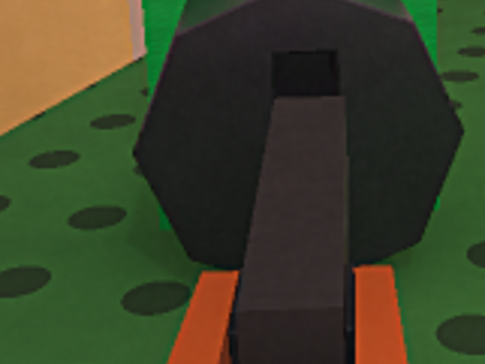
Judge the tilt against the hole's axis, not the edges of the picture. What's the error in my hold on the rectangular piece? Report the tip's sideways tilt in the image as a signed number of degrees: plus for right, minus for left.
5°
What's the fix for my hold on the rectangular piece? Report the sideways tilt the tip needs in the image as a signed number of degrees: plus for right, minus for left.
-5°
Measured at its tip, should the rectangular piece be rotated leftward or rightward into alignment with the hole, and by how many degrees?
Leftward, 5°
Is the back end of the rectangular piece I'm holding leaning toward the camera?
No.
